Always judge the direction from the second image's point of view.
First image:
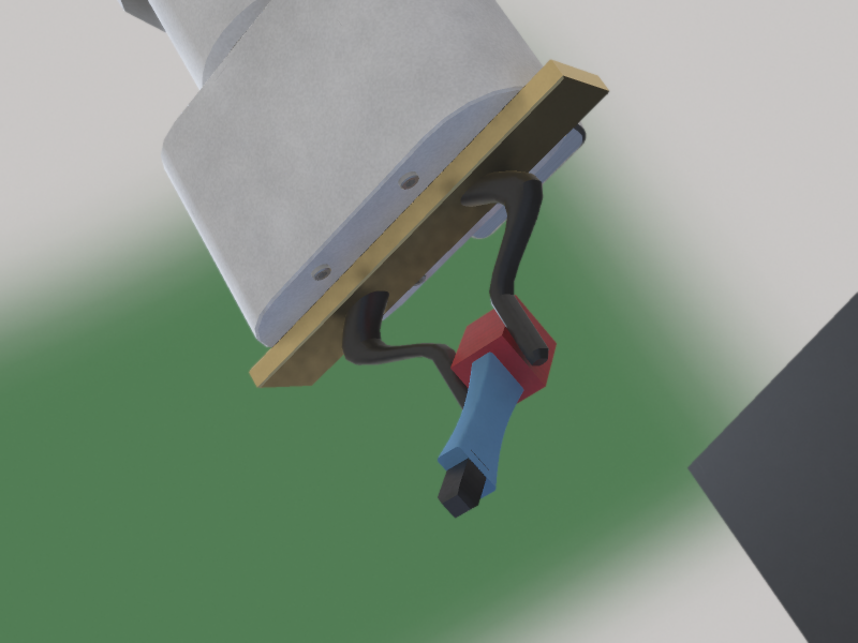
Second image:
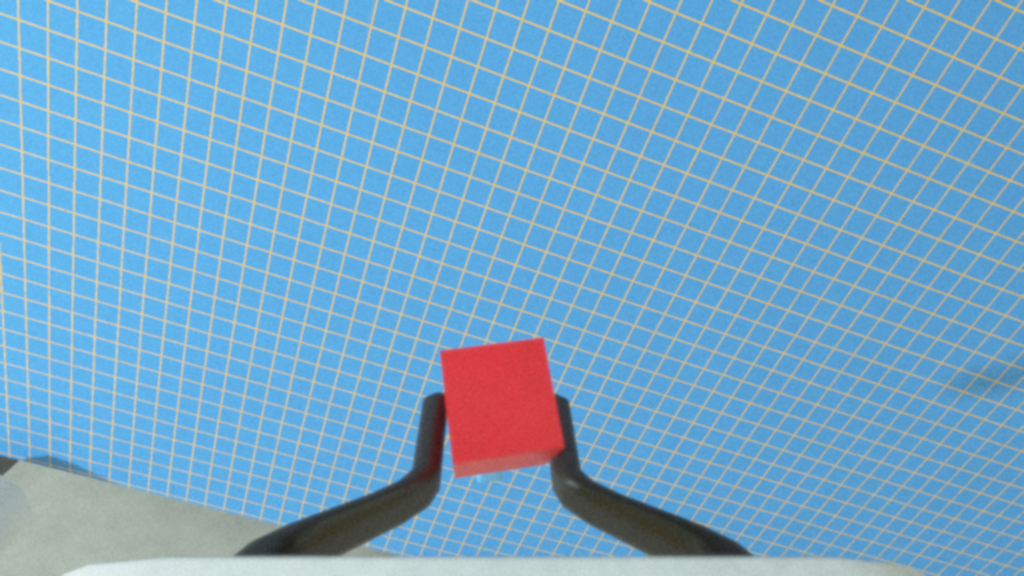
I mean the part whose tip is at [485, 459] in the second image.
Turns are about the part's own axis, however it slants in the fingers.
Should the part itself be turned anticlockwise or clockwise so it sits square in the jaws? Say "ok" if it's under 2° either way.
clockwise

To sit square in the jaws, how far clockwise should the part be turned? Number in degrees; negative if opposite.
8.9
